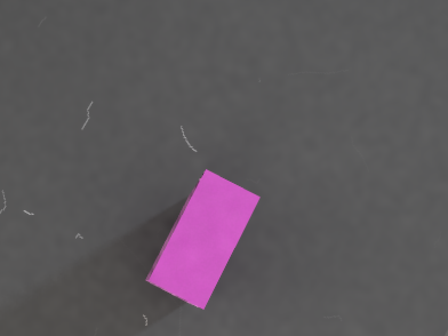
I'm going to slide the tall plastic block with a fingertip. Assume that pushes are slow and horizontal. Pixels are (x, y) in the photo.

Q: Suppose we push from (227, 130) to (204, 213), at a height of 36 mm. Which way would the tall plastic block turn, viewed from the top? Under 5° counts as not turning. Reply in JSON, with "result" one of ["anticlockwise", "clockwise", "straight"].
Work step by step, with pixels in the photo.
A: In the photo, it goes mostly down.
The center of mass is at (195, 244).
The push's line passes through the center of mass.
Pushing down, through the center of mass, slides it with almost no turn.
Answer: {"result": "straight"}
